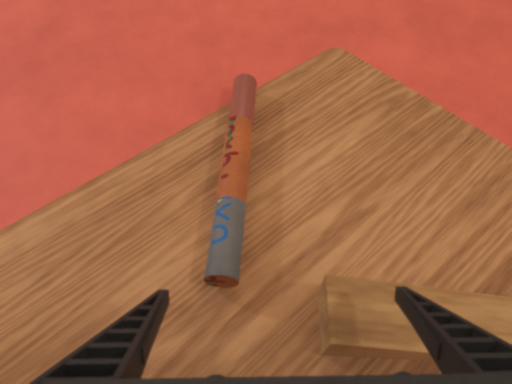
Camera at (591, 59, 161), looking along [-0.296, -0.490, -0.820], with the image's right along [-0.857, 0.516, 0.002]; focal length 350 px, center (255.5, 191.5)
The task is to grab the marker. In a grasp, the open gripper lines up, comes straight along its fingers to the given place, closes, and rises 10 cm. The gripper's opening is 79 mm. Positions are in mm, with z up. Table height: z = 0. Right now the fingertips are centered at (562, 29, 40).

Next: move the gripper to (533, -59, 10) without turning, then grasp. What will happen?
It's held firmly, and lifts cleanly.
